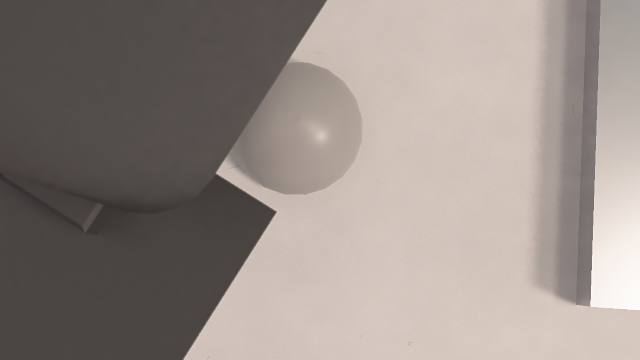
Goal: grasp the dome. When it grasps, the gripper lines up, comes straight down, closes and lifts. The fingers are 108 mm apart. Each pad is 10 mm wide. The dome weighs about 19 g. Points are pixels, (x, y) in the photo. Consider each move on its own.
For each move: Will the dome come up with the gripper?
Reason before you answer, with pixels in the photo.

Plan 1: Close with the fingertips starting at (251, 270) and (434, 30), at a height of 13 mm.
Way in: clear.
The fingers overlap it by 7 mm from their tips.
They meet a corner or a slope.
That's too steep for friction to hold.
Answer: No.

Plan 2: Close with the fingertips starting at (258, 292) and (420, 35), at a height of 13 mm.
Way in: clear.
The fingers overlap it by 6 mm from their tips.
They meet a corner or a slope.
That's too steep for friction to hold.
Answer: No.
